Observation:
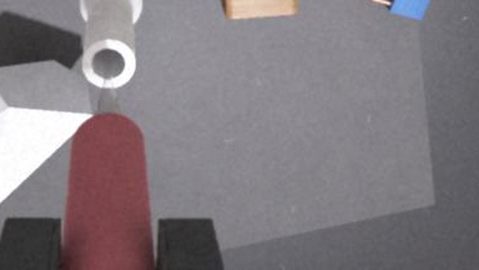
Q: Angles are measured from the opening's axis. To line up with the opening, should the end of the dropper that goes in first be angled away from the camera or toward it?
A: toward
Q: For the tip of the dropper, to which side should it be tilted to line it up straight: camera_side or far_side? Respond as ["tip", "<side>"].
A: ["tip", "camera_side"]
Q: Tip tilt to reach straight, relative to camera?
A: 2° toward the camera.
